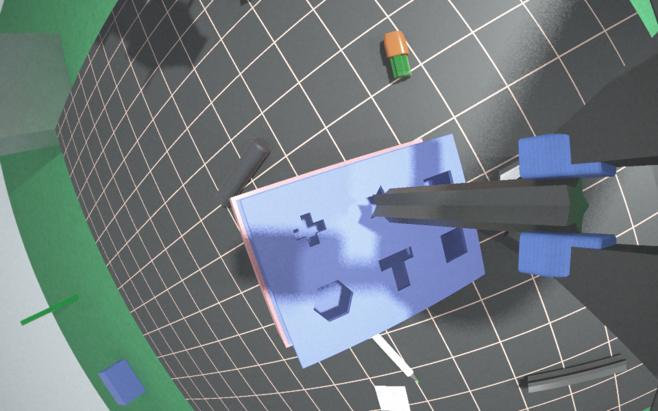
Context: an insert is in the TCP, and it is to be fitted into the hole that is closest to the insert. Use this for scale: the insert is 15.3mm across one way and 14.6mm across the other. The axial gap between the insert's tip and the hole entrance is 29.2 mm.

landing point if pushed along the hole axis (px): [358, 205]
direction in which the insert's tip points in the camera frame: [-0.39, 0.00, 0.92]

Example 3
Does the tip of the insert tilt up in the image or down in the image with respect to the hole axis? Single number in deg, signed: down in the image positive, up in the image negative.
1

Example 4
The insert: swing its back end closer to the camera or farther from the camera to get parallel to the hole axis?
closer

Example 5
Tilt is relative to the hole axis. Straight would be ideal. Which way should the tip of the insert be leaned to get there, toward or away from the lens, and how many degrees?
Away from the lens, 4°
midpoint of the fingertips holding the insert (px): [531, 205]

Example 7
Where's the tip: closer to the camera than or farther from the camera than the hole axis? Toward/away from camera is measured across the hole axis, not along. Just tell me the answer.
closer

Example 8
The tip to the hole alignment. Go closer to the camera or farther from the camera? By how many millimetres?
13.2 mm farther
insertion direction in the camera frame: [-0.32, -0.01, 0.95]
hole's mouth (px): [380, 203]
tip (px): [384, 205]

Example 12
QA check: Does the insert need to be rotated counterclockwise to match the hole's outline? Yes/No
Yes
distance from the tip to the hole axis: 13.2 mm
